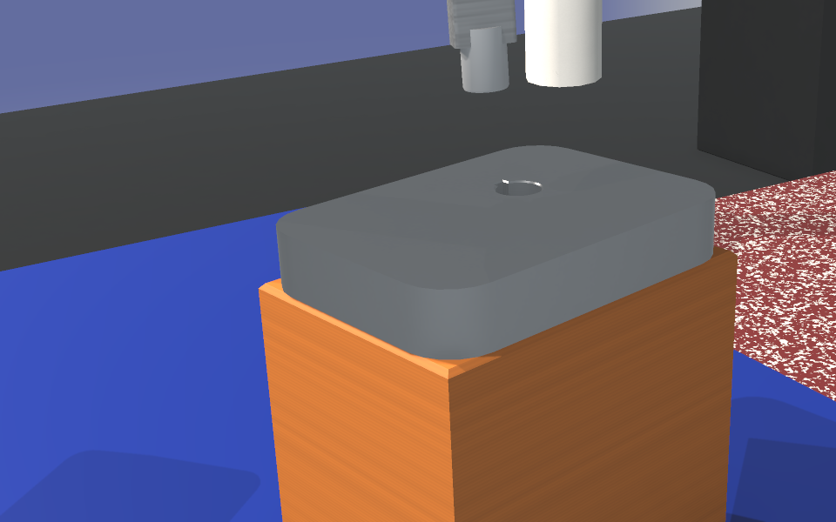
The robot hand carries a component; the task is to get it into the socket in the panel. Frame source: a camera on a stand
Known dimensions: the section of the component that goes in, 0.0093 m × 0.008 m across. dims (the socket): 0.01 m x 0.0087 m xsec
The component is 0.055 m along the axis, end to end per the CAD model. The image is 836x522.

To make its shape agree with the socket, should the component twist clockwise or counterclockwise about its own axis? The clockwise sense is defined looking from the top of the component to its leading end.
counterclockwise

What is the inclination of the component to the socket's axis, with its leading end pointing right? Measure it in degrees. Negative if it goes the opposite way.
+2

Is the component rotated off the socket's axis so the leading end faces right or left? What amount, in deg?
right, 2°

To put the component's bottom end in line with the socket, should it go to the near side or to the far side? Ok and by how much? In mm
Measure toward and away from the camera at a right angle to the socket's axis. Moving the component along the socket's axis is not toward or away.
far side, 9 mm

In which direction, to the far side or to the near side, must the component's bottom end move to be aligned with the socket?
far side

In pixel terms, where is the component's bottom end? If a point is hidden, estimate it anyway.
(486,87)

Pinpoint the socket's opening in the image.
(518,188)

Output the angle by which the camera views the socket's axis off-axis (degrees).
72°

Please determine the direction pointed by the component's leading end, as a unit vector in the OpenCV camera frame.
[0.08, 0.93, 0.35]

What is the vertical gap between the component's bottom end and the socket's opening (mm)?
21 mm
